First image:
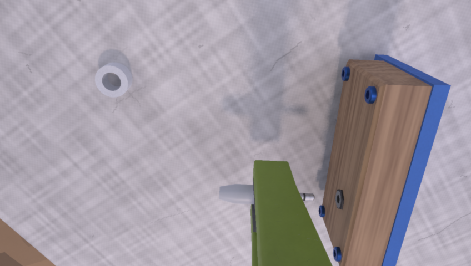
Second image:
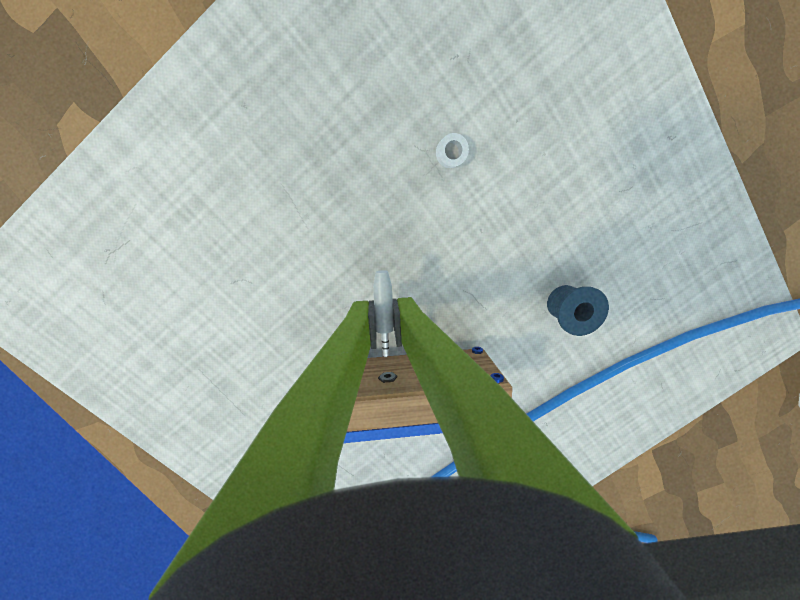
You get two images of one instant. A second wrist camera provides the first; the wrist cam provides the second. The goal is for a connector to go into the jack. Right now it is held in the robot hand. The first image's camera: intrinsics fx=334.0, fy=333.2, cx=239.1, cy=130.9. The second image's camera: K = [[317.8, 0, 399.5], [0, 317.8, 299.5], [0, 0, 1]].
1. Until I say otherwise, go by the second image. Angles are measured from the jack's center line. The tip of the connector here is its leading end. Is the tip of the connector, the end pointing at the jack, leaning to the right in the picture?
No
